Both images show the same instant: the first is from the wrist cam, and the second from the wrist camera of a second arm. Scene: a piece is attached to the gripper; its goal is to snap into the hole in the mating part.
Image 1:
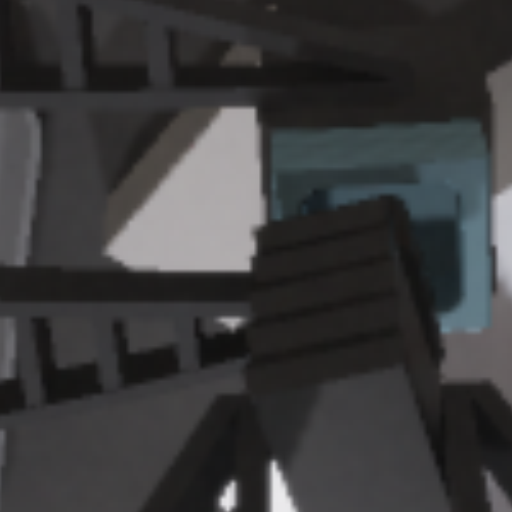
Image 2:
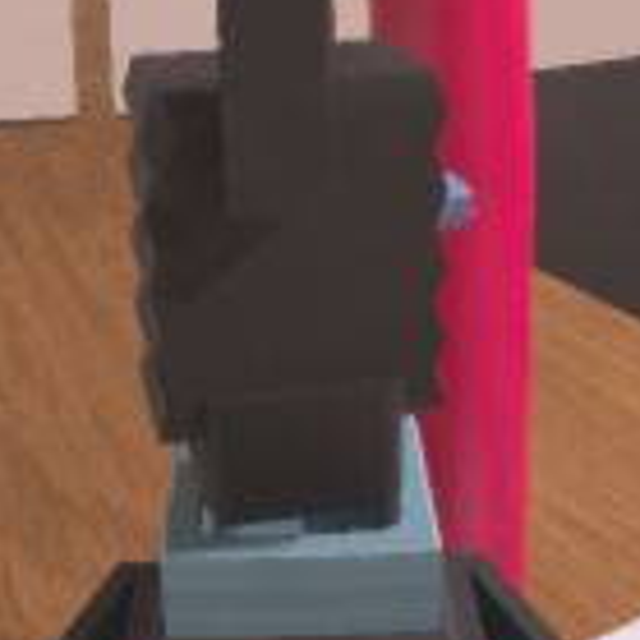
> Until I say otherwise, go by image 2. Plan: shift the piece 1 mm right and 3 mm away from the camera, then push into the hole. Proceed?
No. Turn the piece 12° clockwise, as seen from its tail end. Then make that move, and guide it straight in.
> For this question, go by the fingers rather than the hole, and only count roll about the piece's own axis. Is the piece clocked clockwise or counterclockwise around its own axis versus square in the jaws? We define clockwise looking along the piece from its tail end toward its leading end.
Counterclockwise
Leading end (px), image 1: (346, 267)
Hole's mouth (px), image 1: (384, 253)
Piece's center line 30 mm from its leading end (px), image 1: (359, 469)
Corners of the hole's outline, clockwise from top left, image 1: (301, 191), (461, 181), (464, 310), (309, 320)
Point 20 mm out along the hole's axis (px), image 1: (397, 373)
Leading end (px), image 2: (290, 470)
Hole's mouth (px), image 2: (298, 480)
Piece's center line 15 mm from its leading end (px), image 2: (283, 286)
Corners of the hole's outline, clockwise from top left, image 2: (207, 435), (386, 430), (402, 528), (198, 533)
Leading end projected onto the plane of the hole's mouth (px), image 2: (291, 505)
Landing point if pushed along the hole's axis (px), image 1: (345, 250)
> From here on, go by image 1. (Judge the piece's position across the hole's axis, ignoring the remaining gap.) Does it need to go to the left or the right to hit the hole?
right
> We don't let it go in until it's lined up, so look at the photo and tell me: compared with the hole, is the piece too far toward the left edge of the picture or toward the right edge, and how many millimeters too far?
Toward the left edge, 3 mm
